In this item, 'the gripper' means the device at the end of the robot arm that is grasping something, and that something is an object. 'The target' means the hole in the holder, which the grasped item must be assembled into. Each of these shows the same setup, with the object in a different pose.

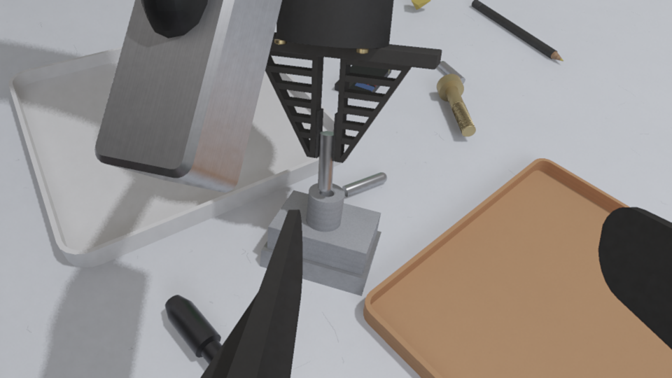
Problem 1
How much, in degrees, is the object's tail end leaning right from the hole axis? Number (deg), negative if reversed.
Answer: -3
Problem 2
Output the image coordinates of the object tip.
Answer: (324, 192)
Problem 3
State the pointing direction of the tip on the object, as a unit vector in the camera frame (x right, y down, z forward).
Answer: [-0.06, 0.90, 0.42]

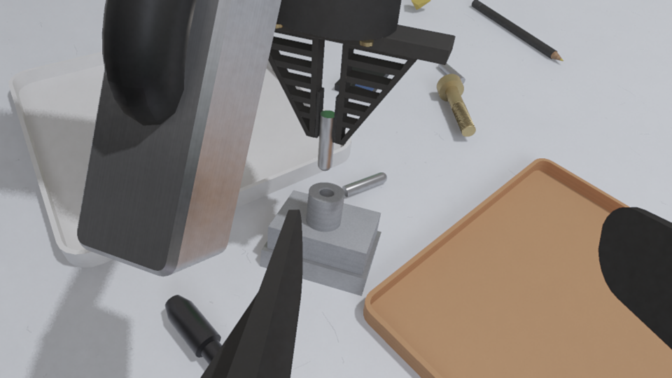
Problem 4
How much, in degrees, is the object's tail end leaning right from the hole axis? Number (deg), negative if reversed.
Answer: -2
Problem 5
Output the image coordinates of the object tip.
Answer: (324, 169)
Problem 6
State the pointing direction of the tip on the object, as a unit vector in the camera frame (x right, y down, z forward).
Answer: [-0.08, 0.78, 0.62]

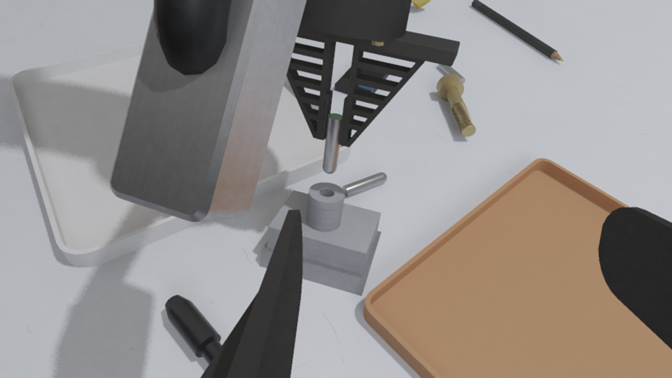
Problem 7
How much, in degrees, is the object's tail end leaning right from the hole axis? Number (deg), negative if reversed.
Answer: 0
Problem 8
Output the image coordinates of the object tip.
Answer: (329, 172)
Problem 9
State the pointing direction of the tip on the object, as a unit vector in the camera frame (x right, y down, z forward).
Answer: [-0.12, 0.83, 0.55]

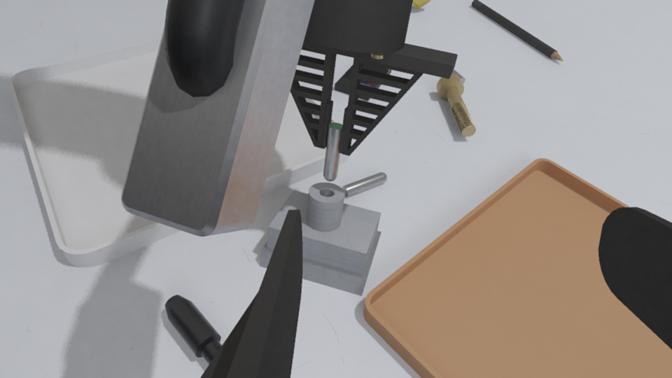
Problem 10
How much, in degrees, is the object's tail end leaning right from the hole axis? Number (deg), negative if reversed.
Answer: 0
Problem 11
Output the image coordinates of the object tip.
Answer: (329, 180)
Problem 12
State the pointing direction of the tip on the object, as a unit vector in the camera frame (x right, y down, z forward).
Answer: [-0.11, 0.83, 0.55]

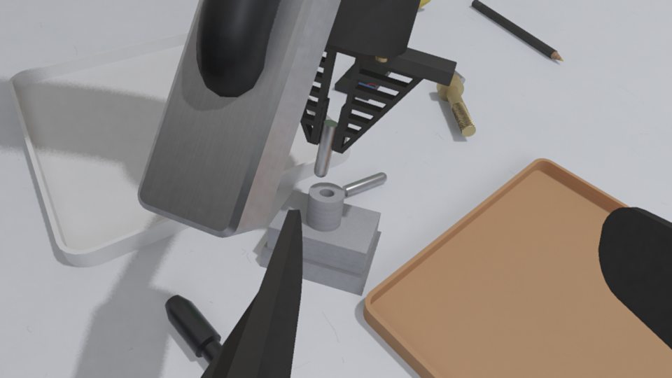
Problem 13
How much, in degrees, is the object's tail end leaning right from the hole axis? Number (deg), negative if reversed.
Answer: 5
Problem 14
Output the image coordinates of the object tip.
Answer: (319, 176)
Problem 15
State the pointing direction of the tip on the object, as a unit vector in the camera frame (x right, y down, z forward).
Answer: [-0.20, 0.80, 0.56]
